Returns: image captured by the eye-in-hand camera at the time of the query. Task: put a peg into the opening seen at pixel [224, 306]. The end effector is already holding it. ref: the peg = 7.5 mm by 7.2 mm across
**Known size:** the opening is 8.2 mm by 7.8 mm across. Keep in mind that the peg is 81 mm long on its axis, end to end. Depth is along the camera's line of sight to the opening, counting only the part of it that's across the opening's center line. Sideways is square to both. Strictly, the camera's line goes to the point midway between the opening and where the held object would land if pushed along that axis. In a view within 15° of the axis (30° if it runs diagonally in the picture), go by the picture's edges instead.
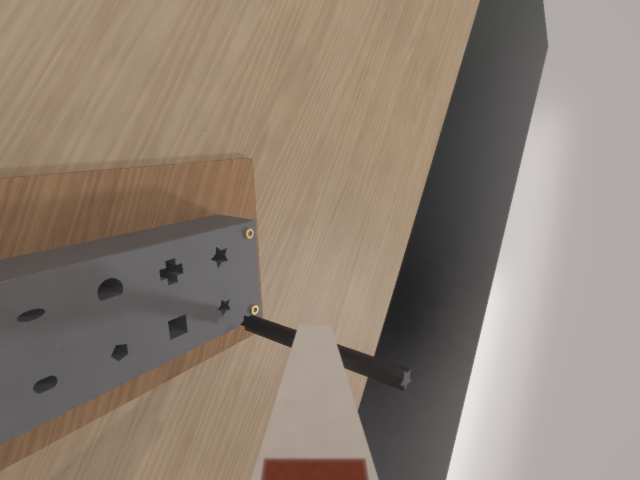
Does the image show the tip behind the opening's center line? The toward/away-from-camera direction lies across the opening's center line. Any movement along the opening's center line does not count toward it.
Yes
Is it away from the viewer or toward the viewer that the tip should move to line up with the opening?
Toward
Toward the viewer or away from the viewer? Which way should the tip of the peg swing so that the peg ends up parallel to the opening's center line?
Toward
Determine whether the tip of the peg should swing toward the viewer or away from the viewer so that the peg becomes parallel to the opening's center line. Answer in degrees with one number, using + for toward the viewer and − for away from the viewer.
+2
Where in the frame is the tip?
[246, 321]
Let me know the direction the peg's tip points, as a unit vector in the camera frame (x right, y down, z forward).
[-0.77, -0.10, 0.64]
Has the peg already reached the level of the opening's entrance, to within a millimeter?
No
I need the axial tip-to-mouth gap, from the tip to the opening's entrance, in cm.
0.79 cm
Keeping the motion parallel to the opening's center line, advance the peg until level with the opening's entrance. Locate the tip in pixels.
[235, 317]
